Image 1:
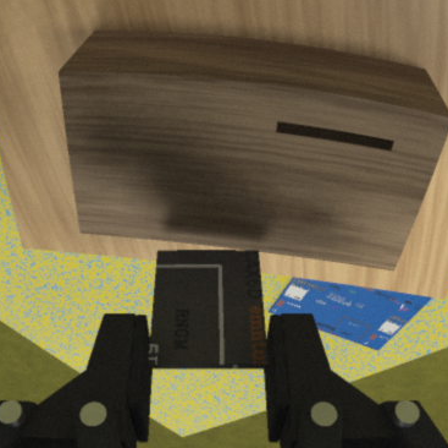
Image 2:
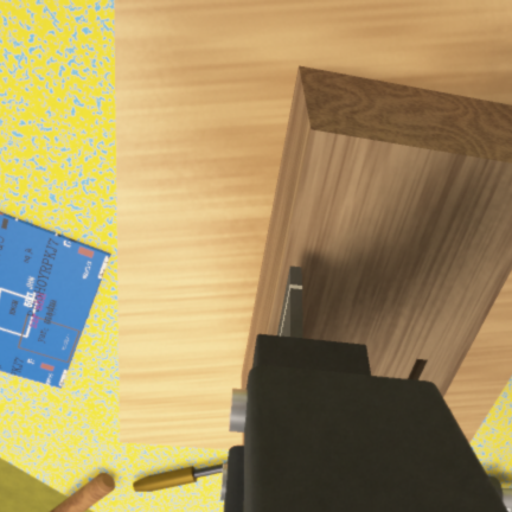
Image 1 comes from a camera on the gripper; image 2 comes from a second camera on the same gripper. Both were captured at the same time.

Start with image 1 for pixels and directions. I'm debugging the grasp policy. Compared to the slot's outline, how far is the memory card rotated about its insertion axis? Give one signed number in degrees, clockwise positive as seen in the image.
-2.6°
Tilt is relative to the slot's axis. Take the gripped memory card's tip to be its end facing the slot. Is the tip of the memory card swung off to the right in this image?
No.
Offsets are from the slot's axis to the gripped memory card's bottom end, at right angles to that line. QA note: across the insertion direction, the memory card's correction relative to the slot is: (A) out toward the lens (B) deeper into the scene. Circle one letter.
A
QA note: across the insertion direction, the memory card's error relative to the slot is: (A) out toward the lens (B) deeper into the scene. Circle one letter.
B
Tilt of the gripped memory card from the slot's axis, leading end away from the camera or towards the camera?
towards
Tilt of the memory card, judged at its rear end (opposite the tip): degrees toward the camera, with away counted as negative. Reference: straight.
-3.0°
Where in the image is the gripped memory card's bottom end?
[208, 252]
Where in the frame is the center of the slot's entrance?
[335, 135]
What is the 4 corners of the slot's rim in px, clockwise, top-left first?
[277, 121], [394, 140], [391, 151], [275, 132]
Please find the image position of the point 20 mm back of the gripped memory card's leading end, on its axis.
[208, 319]
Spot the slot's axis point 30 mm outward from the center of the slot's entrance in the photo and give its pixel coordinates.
[349, 227]
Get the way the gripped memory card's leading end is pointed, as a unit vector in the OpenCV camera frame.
[0.00, -0.82, 0.57]
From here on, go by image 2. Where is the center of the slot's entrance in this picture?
[404, 397]
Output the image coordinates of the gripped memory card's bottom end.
[286, 313]
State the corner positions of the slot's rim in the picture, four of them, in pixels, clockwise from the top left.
[416, 358], [428, 359], [393, 431], [383, 431]
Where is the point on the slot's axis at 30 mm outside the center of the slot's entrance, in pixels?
[431, 503]
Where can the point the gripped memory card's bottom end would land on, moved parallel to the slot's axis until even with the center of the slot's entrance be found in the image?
[284, 299]
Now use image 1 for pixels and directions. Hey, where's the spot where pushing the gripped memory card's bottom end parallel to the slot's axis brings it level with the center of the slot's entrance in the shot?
[210, 239]
